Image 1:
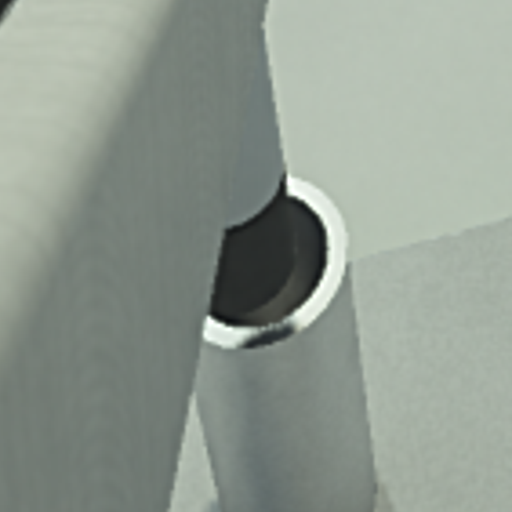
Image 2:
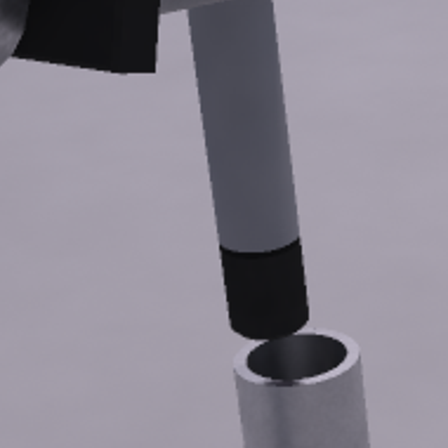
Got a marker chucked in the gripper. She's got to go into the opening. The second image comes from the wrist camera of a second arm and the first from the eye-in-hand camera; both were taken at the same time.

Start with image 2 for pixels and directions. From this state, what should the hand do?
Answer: Move the marker 0.3 cm to the right and 0.4 cm further from the camera. Then push it straight in.
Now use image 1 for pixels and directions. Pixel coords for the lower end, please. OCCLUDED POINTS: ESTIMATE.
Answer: (240, 263)
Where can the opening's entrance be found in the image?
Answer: (258, 257)
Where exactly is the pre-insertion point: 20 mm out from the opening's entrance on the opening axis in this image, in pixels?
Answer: (237, 134)
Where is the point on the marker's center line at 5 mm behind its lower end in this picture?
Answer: (235, 233)
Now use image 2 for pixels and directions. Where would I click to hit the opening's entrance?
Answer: (296, 356)
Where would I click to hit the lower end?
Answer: (270, 326)
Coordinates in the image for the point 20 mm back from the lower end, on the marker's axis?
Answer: (254, 200)
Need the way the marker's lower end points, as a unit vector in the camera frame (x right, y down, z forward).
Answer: [0.01, 0.89, 0.46]
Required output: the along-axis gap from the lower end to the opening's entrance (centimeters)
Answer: 0.8 cm
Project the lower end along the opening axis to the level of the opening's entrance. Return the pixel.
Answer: (276, 372)
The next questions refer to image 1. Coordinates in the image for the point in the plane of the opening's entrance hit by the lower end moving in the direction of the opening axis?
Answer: (249, 309)
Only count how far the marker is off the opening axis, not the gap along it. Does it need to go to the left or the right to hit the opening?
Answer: right
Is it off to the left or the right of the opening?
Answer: left
